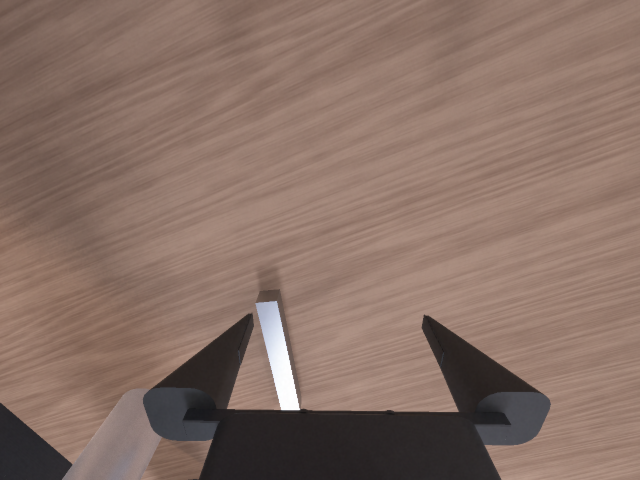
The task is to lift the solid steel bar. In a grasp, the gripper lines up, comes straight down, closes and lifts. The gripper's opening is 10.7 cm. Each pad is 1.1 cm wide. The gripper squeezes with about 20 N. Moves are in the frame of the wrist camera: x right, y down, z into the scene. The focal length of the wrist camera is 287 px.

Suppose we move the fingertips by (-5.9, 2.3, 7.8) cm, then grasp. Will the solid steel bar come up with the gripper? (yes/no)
no

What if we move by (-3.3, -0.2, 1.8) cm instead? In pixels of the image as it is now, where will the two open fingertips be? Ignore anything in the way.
(212, 308) and (366, 310)

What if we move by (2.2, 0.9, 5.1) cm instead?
(294, 313) and (427, 314)

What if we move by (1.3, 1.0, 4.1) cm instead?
(282, 318) and (420, 319)

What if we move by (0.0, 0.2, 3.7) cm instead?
(264, 308) and (404, 309)

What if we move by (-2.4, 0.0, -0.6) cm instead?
(211, 322) and (386, 324)

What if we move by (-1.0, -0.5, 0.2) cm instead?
(238, 311) and (406, 312)

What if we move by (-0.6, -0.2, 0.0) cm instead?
(243, 315) and (412, 317)

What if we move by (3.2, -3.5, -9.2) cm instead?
(287, 287) and (630, 291)
